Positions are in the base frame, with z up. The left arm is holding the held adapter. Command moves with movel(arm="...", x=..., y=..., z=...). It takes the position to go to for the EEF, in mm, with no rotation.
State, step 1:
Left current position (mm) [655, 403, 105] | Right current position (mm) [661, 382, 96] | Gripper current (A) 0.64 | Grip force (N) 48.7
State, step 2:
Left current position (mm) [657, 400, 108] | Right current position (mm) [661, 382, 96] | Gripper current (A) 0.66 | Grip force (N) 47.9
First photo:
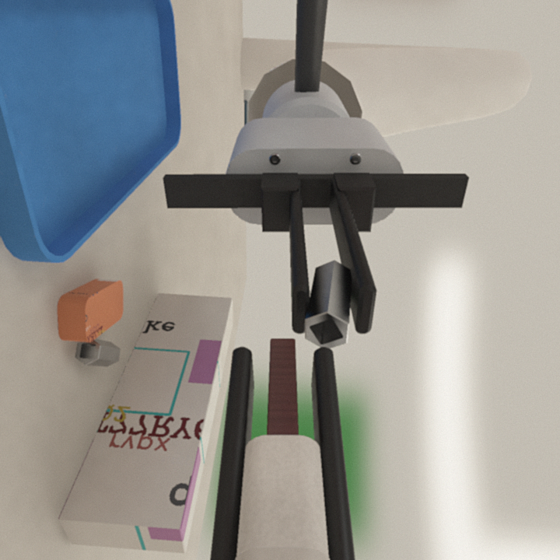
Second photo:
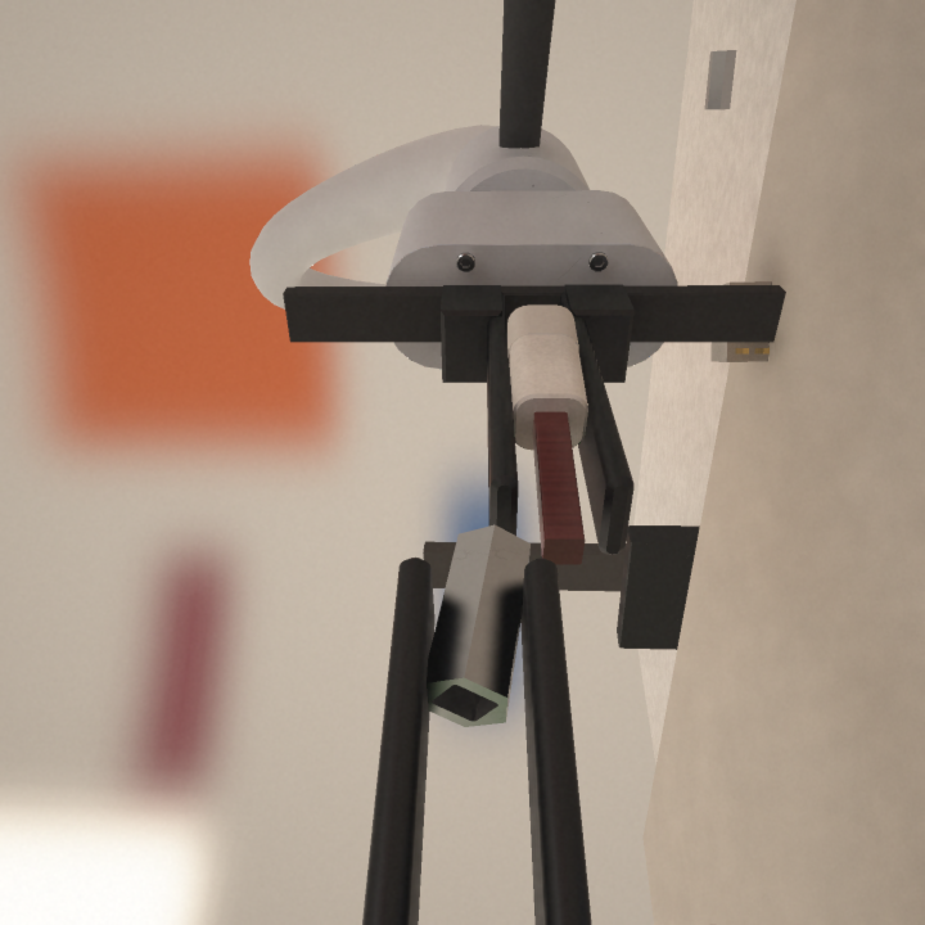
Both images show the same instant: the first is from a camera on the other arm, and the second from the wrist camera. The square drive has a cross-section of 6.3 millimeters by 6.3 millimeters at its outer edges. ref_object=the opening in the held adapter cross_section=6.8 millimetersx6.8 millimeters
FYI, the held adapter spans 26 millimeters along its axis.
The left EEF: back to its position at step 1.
movel(arm="left", x=655, y=403, z=105)
